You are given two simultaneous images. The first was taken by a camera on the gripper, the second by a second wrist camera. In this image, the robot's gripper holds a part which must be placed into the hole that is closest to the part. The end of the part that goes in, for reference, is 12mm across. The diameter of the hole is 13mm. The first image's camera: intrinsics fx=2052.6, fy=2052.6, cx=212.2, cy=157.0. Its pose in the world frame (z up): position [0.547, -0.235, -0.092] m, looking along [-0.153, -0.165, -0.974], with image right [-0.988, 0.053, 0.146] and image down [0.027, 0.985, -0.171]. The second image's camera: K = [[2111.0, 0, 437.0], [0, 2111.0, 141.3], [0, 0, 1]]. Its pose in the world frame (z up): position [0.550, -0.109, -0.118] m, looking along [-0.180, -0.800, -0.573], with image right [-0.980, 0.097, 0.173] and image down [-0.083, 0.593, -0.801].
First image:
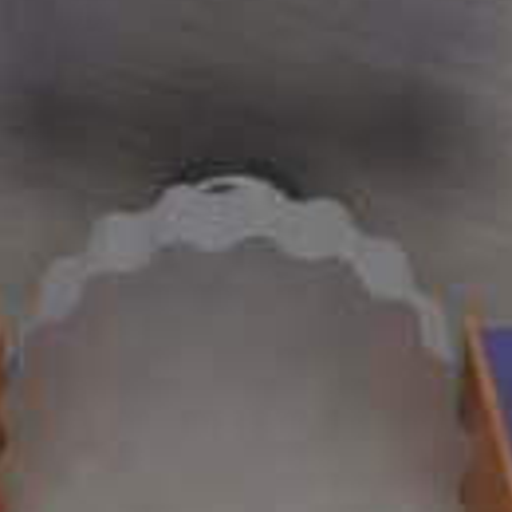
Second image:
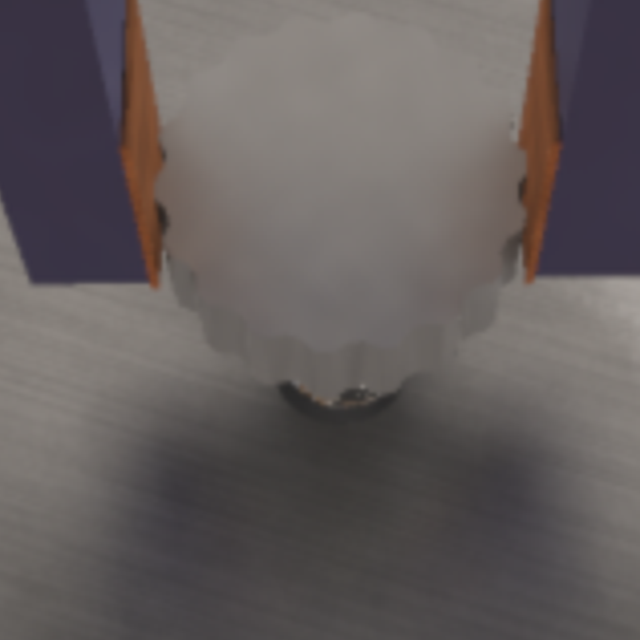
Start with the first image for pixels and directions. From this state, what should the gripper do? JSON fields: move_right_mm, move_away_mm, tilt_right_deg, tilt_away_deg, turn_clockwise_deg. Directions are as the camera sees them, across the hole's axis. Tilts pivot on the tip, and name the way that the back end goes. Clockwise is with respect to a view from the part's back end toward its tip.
{"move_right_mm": -0.3, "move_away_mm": 0.0, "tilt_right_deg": 0, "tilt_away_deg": 0, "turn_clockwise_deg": 0}
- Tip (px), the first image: [232, 246]
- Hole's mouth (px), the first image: [228, 234]
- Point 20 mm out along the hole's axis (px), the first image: [228, 334]
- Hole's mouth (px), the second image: [340, 358]
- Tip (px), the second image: [343, 348]
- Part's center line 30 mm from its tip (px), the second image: [342, 214]
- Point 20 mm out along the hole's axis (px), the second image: [339, 275]
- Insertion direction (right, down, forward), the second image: [-0.04, 0.44, 0.90]
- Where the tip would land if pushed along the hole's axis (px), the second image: [343, 358]
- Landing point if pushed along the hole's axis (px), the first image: [232, 234]
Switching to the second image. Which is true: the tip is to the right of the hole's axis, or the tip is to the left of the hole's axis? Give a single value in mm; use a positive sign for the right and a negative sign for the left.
0.3
